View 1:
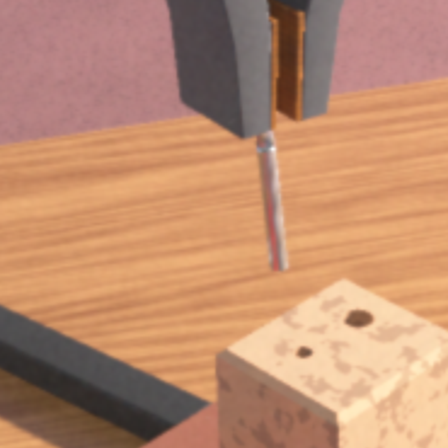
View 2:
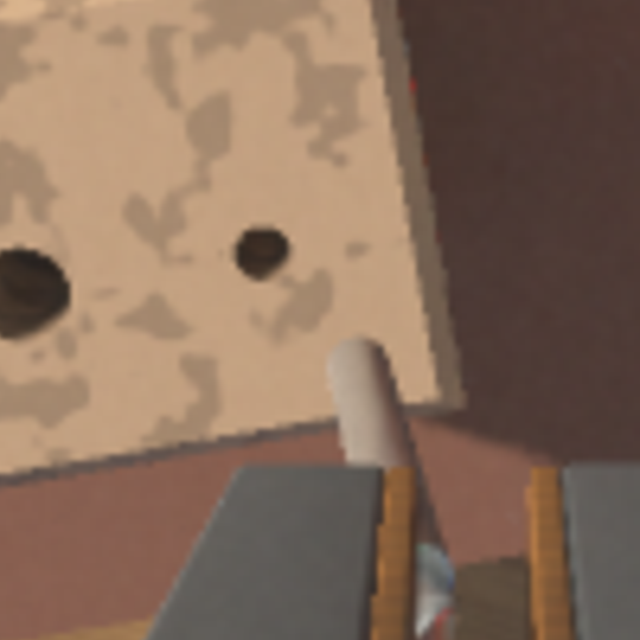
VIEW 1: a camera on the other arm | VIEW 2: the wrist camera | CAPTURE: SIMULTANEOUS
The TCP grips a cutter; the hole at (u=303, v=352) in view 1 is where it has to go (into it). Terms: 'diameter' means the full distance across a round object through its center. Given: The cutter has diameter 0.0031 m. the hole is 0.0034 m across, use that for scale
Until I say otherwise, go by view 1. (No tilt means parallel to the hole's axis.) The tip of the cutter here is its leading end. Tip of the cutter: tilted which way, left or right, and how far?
4.1° to the right

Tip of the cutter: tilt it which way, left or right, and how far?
4.1° to the left

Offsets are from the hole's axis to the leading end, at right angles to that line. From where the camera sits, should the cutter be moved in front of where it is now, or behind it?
behind

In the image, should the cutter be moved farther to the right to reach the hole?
Yes

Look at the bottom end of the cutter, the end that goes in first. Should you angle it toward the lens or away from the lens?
toward

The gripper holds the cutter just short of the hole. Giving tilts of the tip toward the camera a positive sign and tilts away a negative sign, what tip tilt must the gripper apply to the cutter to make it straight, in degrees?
+2.2°

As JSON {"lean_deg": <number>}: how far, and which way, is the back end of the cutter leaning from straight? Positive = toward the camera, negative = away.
{"lean_deg": 2.2}
